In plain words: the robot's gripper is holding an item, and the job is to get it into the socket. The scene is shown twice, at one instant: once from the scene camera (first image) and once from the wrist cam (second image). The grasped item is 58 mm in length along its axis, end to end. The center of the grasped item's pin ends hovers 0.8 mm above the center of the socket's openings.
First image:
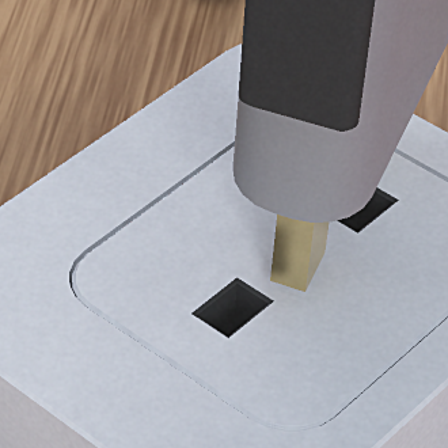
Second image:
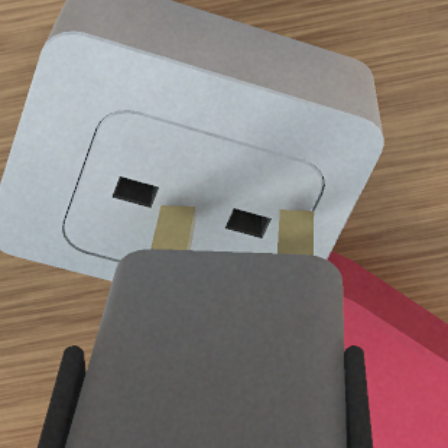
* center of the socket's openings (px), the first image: (298, 255)
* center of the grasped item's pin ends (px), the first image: (331, 204)
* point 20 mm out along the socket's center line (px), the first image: (313, 114)
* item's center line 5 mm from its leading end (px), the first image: (335, 171)
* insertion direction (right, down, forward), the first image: [0.00, 0.71, 0.70]
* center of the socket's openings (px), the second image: (192, 208)
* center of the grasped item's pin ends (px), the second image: (237, 214)
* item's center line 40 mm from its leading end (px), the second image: (211, 420)
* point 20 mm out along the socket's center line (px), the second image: (180, 294)
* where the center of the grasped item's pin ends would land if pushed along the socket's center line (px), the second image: (238, 211)
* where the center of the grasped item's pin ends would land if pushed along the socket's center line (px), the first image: (330, 208)
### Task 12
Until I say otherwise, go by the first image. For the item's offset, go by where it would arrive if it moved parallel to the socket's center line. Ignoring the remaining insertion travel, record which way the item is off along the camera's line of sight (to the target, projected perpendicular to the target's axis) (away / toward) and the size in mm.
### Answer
Away, 8.0 mm
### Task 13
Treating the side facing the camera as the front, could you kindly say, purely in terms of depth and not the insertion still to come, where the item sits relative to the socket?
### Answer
Behind it
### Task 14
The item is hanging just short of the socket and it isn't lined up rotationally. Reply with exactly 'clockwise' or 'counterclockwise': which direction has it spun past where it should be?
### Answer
counterclockwise
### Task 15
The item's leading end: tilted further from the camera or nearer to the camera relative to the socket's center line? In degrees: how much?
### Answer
further, 3°
